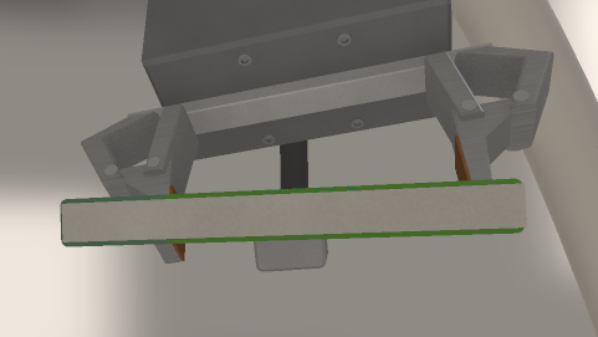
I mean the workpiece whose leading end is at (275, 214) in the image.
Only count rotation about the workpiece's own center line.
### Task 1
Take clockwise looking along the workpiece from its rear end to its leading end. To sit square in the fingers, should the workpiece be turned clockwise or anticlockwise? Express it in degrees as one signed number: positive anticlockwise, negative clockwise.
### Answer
-7
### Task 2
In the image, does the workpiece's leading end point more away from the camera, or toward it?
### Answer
toward
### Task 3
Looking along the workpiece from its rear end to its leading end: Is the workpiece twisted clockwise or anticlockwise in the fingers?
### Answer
anticlockwise
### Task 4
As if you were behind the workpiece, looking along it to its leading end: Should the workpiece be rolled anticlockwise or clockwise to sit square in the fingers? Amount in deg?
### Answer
clockwise, 7 degrees
